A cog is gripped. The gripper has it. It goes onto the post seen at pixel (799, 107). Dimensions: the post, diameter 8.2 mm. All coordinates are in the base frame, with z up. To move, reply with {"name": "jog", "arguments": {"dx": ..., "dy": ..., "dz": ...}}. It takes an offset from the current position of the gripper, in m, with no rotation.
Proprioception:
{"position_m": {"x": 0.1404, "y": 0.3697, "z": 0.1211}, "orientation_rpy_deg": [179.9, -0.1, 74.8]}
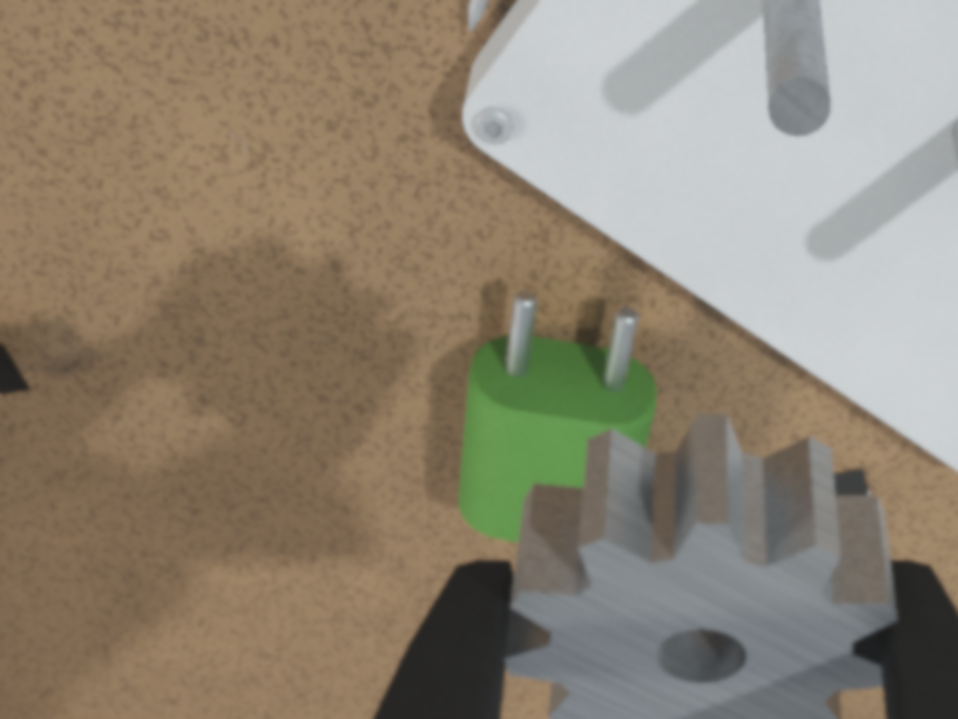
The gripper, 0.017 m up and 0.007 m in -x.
{"name": "jog", "arguments": {"dx": -0.0070, "dy": 0.0000, "dz": 0.0170}}

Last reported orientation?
[179.9, -0.1, 74.8]
